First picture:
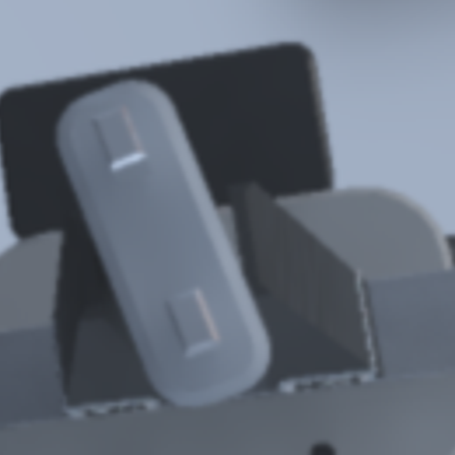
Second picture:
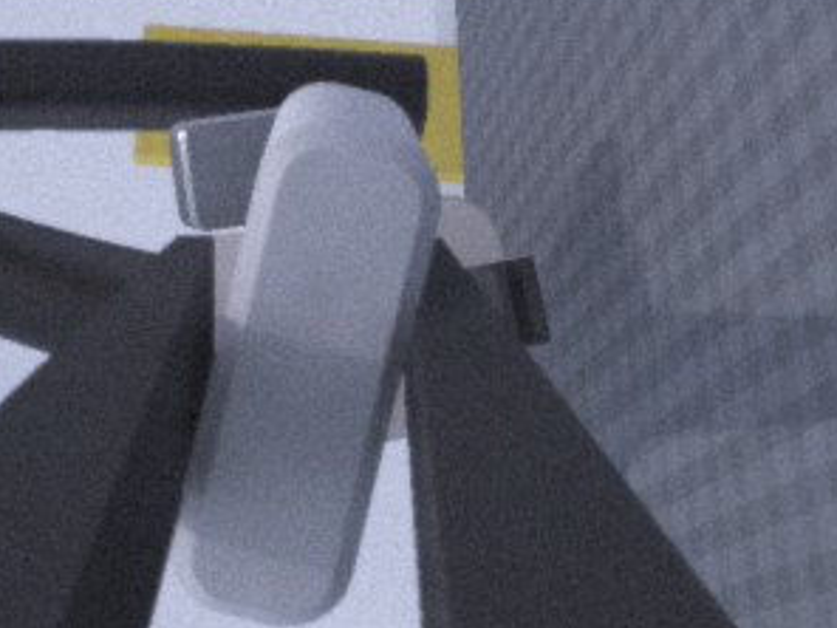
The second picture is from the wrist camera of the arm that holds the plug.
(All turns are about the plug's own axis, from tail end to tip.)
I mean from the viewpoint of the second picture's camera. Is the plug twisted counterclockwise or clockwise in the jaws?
Clockwise

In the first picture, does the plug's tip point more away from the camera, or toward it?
Toward

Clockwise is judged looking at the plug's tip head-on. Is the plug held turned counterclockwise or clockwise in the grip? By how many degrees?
13° counterclockwise
